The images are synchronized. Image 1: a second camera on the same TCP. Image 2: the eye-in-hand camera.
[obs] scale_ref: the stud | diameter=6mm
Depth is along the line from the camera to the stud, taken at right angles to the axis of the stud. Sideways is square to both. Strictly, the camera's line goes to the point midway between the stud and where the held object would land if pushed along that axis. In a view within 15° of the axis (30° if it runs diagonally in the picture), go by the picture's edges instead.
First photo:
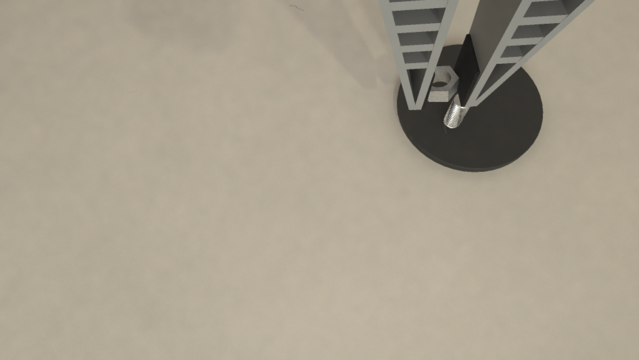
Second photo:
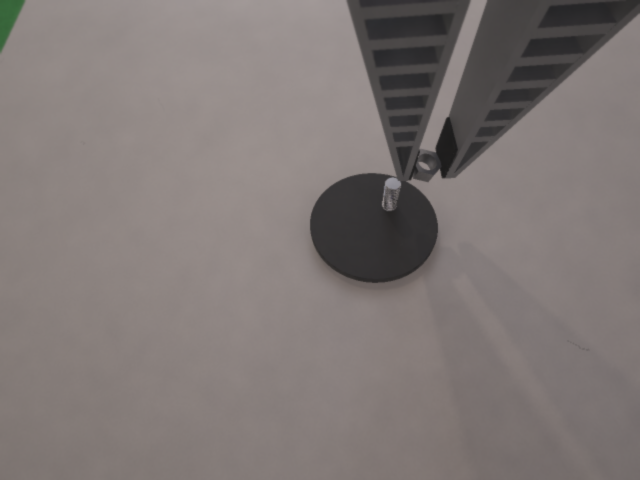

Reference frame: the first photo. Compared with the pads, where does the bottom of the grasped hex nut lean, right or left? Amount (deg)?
Right, 11°

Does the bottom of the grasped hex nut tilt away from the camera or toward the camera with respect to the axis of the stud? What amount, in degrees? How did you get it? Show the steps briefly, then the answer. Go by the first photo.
Bottom at (439, 89)
10 mm back along its center line: (439, 66)
If it were straight, that would be at (447, 70)
The difference has a component of 1.3 px away from the camera
At about 3.02 px/mm, that's 1.3 / 3.02 = 0.4 mm
Its tail end leans asin(0.4 / 10) = 2° that way, so its bottom points toward the camera
Answer: Toward, 2°

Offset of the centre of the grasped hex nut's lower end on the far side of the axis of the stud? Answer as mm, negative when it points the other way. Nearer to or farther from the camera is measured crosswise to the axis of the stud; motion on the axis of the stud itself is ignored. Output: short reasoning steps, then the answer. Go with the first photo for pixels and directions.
The first photo: bottom at (439, 89), stud at (463, 99)
The second photo: bottom at (421, 169), stud at (393, 183)
Let g be the gap along the axis, d the offset away from the first photo's camera, and s the offset to the right in the first photo
s ≈ -8.0 mm
In the first photo it looks -0.4 mm out along the axis: 0.56 g + 0.82 d + 0.04 s = -0.4
In the second photo it looks 6.1 mm out along the axis: 0.64 g - 0.74 d + 0.2 s = 6.1
Solving: g = 6.7 mm, d = -4.6 mm
Answer: -4.6

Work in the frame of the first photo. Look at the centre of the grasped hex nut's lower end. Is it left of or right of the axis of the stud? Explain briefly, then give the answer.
Bottom at (439, 89), stud at (463, 99)
Gap along the axis ≈ 6.7 mm
Pushed straight on, it lands at (434, 101)
Its miss has a component of 25.6 px left
Scale that way ≈ 3.19 px/mm
Offset = 25.6 / 3.19 = 8.0 mm
Answer: Left

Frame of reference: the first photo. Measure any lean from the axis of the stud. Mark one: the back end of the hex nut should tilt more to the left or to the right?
right

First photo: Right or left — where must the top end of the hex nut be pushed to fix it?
It must be pushed to the right.
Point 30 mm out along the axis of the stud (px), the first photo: (498, 37)
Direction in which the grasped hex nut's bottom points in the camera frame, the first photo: [0.25, 0.48, 0.84]
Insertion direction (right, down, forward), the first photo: [0.04, 0.34, 0.94]
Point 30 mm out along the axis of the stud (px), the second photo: (404, 118)
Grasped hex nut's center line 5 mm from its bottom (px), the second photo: (427, 161)
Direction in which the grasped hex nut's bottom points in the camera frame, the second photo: [-0.15, 0.36, 0.92]
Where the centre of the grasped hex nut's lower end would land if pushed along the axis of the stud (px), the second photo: (417, 181)
